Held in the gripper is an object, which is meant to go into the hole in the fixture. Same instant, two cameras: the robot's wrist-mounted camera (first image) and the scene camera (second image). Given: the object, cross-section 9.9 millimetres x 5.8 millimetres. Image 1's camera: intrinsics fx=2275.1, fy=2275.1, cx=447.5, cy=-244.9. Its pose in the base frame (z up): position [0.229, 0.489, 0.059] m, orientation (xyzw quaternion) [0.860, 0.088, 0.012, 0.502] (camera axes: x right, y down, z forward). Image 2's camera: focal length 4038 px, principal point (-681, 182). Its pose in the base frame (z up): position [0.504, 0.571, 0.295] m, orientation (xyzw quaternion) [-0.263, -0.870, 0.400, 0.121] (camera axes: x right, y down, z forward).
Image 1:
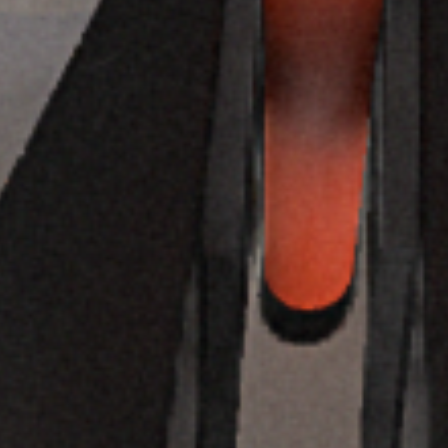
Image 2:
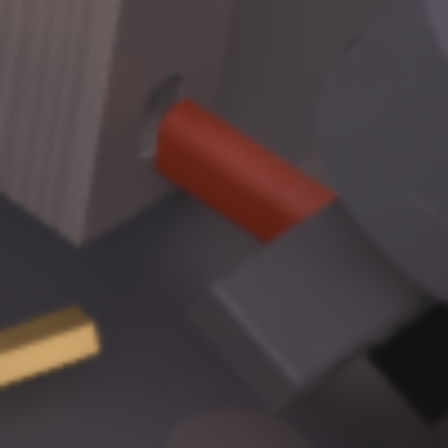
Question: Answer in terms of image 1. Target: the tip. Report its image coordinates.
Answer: (310, 236)
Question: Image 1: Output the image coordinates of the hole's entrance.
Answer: (306, 265)
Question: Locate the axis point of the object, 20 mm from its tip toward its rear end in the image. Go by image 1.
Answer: (315, 131)
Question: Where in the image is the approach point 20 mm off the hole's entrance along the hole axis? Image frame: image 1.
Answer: (312, 165)
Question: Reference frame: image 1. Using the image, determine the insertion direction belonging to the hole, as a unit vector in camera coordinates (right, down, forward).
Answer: [-0.07, 0.49, 0.87]
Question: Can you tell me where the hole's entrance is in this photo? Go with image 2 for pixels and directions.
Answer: (160, 116)
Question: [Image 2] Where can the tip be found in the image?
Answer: (172, 135)
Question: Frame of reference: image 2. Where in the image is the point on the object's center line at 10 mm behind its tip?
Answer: (242, 181)
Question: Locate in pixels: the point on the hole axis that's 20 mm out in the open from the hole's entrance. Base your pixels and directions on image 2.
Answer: (302, 209)
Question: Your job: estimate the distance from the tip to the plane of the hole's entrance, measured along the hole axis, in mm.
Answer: 2.0
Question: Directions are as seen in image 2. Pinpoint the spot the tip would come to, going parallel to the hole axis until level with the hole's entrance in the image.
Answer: (158, 126)
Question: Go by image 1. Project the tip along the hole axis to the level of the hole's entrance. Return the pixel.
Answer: (309, 245)
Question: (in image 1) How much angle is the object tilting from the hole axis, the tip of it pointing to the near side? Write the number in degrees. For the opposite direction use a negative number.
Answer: 0
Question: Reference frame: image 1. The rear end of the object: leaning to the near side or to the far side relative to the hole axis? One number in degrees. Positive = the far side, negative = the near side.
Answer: 0
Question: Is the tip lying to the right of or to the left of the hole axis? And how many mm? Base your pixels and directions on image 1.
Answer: 0.1 mm right
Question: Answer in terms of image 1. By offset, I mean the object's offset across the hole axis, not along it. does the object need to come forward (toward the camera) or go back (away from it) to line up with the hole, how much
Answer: forward, 1.4 mm
